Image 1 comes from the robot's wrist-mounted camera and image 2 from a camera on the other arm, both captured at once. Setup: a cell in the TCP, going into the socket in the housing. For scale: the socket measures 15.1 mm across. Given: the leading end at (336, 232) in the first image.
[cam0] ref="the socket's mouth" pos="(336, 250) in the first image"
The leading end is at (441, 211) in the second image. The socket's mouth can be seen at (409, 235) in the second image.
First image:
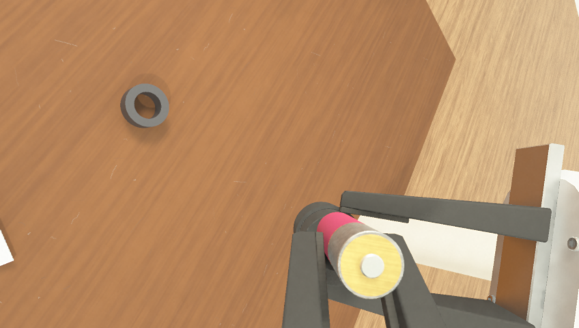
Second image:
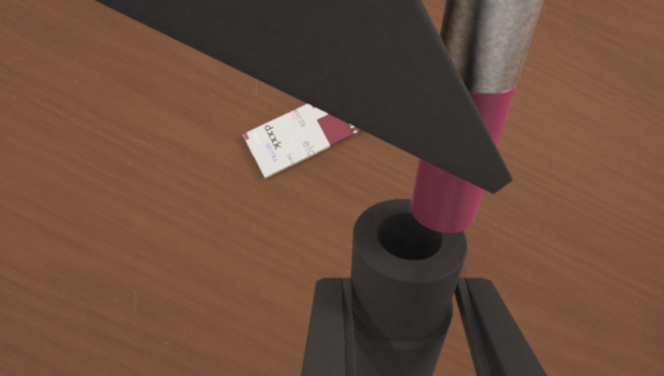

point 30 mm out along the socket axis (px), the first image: (351, 269)
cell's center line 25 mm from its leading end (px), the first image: (349, 244)
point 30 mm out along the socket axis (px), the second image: (429, 124)
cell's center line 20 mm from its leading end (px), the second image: (459, 137)
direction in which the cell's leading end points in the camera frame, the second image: [0.00, 0.76, 0.65]
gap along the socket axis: 6 mm
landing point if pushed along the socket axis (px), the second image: (437, 229)
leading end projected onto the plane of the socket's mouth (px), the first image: (334, 230)
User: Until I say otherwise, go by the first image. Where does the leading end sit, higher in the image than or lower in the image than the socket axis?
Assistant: higher
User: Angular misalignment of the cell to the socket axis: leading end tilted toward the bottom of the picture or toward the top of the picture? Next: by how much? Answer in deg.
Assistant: 0.0°
